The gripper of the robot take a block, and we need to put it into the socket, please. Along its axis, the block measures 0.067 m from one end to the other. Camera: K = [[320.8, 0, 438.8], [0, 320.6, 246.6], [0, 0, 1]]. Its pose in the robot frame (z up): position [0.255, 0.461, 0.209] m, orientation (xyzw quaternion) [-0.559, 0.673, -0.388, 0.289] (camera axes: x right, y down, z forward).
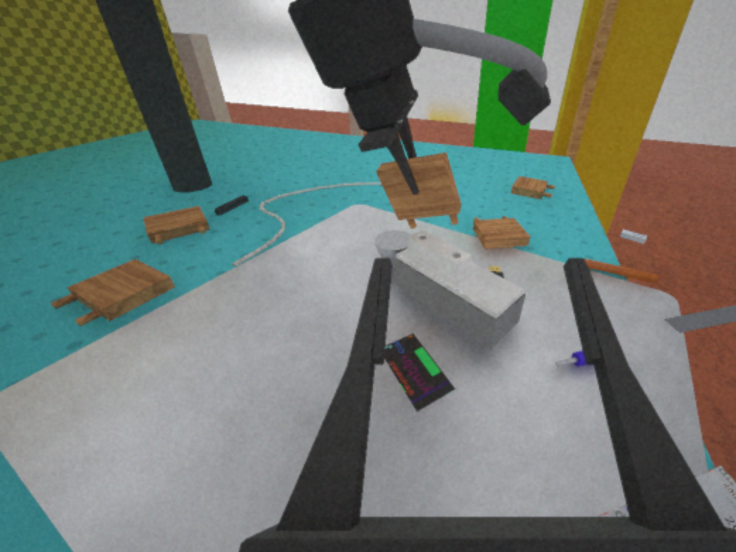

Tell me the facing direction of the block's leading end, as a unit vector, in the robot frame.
[0.10, -0.34, -0.93]
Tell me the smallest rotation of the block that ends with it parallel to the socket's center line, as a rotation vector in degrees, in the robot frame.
[20, 6, 0]
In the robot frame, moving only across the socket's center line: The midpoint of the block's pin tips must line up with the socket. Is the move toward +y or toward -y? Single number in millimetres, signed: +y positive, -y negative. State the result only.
0.0
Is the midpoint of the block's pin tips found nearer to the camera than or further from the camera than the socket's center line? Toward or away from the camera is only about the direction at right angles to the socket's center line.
Further
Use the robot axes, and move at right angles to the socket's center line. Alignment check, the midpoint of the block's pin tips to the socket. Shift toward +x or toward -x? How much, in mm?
Hard to tell from this view: probably between 24.0 mm -x and 14.0 mm -x. I'd look again from closer, or from another side.
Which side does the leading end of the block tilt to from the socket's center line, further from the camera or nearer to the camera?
Further
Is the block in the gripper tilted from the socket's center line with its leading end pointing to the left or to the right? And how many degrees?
18 deg right
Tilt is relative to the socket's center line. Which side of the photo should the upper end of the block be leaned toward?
The right.
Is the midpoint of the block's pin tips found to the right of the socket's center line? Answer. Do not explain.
No
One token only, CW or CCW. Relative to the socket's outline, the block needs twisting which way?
CW
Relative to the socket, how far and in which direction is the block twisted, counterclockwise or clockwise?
It's twisted 30° counterclockwise.
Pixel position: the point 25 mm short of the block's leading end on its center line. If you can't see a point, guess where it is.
(426, 203)
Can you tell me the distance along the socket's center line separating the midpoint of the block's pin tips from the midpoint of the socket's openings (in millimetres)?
9.1
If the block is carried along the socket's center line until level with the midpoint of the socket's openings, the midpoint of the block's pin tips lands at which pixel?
(433, 233)
